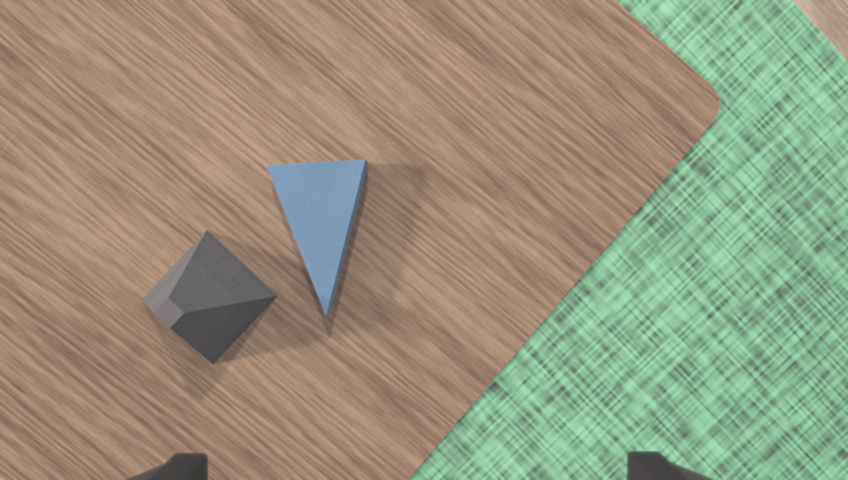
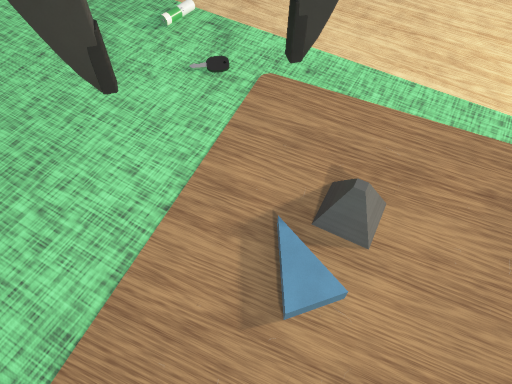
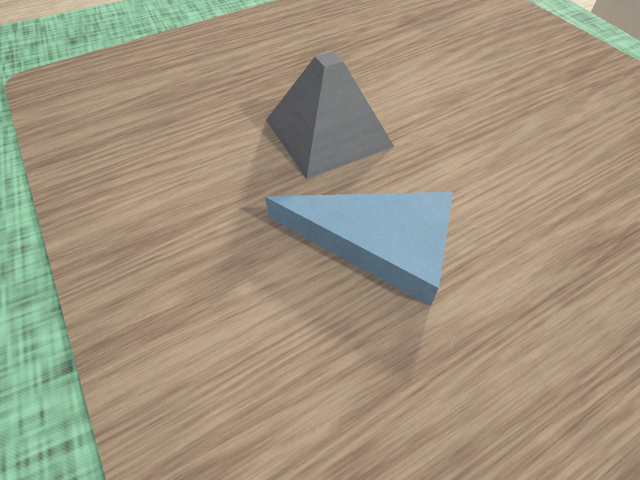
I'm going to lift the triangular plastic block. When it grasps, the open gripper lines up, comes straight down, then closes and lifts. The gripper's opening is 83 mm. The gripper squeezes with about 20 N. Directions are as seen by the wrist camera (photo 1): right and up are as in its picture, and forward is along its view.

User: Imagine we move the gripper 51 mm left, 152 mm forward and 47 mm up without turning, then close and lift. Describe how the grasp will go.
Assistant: It's held firmly, and lifts cleanly.

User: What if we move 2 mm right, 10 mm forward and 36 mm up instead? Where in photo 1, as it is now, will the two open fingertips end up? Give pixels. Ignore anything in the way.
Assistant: (236, 285) and (614, 285)

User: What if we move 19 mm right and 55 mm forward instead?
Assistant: (347, 389) and (613, 388)
